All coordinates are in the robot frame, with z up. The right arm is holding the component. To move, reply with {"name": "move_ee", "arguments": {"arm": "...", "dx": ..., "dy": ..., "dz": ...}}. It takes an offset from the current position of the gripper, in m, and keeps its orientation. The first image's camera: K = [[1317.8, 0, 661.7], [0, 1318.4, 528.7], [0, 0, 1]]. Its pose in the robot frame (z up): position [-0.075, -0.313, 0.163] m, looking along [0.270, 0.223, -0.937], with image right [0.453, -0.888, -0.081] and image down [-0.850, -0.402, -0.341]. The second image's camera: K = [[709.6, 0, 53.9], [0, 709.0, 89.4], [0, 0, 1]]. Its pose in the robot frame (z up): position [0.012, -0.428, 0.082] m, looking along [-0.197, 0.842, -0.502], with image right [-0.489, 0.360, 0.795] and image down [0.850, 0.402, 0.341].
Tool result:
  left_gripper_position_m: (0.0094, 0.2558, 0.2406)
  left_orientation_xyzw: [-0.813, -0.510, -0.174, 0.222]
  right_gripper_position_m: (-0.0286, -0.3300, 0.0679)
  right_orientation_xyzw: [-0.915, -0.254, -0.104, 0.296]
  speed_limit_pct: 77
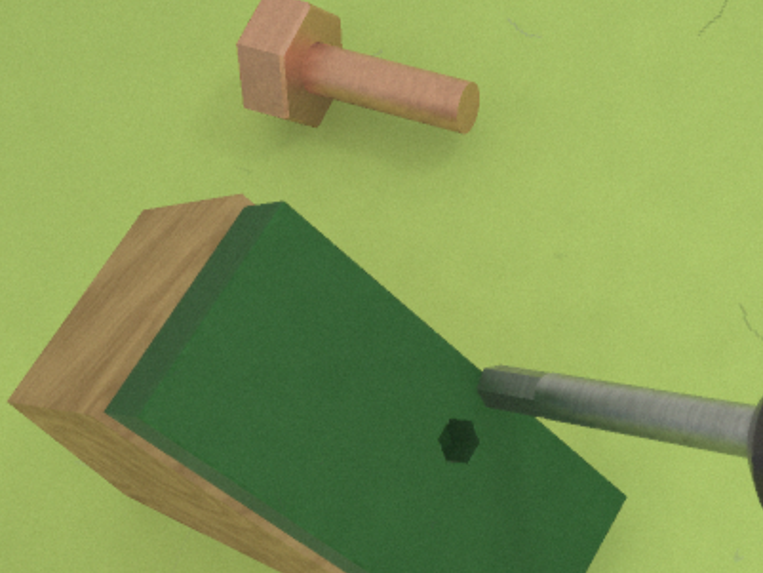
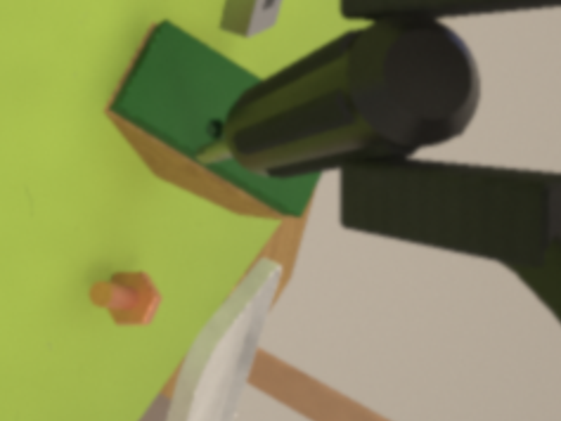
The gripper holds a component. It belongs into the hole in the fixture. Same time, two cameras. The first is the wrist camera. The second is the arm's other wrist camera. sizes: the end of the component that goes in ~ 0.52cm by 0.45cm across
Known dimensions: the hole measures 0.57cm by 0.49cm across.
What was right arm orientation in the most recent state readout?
[-0.915, -0.254, -0.104, 0.296]
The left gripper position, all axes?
(0.0094, 0.2558, 0.2406)
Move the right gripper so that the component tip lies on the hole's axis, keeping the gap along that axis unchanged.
{"name": "move_ee", "arguments": {"arm": "right", "dx": -0.0075, "dy": -0.0003, "dz": -0.0003}}
